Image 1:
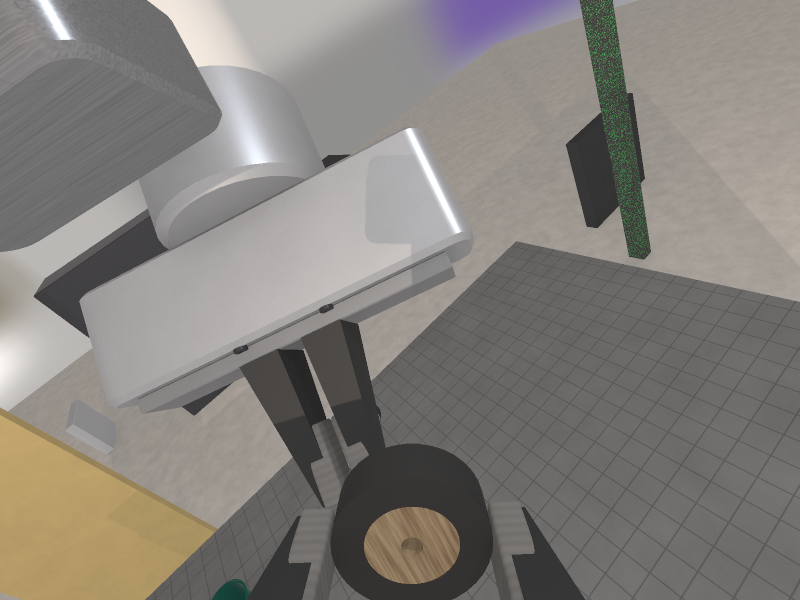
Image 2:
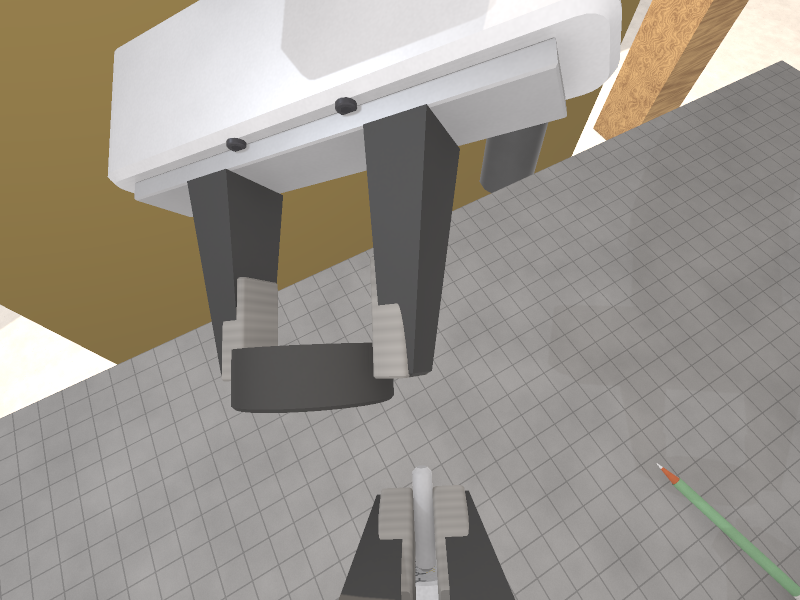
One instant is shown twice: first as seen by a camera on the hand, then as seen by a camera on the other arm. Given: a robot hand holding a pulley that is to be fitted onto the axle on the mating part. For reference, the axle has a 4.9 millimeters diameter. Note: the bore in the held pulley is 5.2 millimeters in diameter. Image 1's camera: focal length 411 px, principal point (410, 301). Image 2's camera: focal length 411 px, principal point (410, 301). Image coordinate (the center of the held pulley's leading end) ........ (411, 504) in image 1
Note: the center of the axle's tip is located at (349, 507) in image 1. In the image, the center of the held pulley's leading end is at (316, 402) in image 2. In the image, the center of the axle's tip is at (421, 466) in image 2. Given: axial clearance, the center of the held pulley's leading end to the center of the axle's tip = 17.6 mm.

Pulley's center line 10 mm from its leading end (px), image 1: (411, 535)
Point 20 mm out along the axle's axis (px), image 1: (339, 562)
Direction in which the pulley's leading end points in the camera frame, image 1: [-0.01, -0.27, 0.96]
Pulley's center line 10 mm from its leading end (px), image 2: (315, 360)
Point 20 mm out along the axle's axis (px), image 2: (418, 385)
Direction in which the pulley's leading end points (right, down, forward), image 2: [0.05, 0.99, -0.13]
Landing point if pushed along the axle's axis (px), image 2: (317, 478)
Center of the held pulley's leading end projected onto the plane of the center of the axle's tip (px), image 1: (410, 461)

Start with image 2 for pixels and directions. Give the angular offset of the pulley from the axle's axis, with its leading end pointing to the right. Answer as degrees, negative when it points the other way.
0

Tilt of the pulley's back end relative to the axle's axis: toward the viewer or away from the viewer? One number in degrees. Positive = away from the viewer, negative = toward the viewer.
0

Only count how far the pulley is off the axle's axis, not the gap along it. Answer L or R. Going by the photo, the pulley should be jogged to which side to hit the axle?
R

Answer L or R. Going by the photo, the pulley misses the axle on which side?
L

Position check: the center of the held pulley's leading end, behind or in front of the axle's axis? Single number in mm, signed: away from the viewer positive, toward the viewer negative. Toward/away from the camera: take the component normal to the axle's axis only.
-3.1

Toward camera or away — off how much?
3.1 mm toward the camera.

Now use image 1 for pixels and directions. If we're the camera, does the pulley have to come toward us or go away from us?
away from us
